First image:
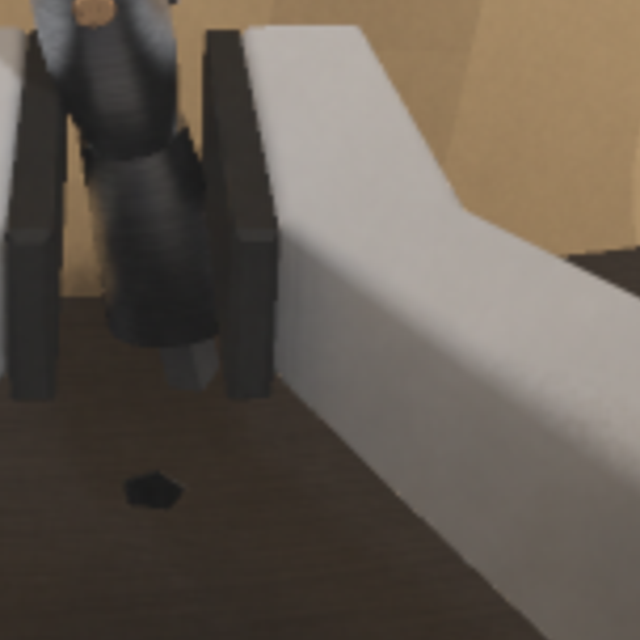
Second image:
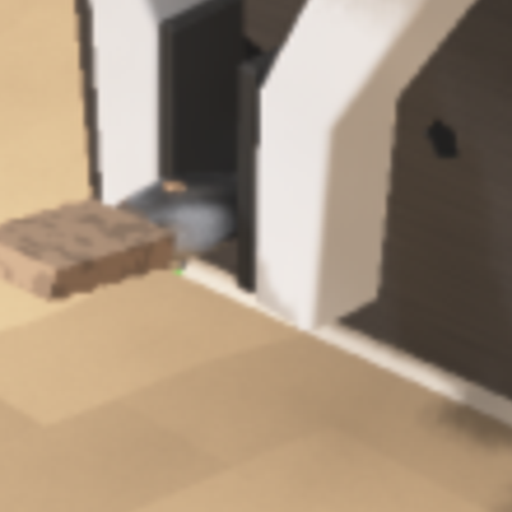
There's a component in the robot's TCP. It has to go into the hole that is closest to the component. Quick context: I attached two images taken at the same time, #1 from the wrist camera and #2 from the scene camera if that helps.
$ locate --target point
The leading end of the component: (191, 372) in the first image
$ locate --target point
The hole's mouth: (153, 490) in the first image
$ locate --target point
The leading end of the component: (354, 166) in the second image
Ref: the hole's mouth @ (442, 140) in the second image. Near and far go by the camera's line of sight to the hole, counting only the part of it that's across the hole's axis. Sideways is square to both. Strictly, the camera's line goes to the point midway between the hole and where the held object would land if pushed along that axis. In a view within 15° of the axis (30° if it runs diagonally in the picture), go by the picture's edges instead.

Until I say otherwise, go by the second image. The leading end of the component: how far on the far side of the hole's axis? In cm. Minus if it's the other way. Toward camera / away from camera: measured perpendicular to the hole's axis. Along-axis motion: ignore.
0.18

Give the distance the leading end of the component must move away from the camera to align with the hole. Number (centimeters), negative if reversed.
-0.18

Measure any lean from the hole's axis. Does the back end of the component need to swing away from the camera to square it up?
Yes

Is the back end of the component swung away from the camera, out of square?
No

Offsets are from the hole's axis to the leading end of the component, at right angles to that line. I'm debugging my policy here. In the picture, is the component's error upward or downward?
Upward
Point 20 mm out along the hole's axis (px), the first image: (157, 262)
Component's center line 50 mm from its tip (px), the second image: (100, 240)
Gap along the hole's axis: 1.08 cm
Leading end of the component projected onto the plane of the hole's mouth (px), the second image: (423, 130)
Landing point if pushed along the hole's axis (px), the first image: (188, 490)

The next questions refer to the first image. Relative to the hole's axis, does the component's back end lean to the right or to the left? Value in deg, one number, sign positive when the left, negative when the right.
10

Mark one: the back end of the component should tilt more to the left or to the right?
right
